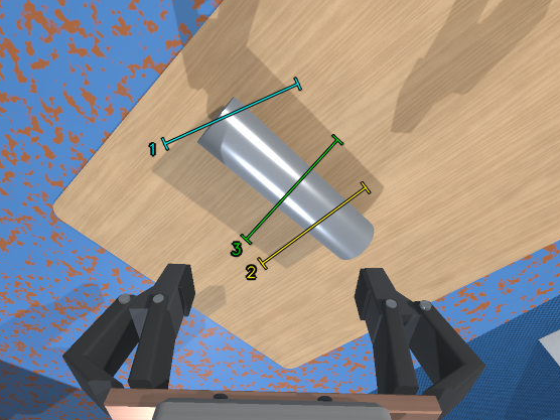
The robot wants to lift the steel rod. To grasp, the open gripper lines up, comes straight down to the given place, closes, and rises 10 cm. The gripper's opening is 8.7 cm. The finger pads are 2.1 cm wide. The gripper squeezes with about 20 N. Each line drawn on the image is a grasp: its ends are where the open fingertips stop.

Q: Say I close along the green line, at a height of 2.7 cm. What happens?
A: It slips out of the fingers as they lift.
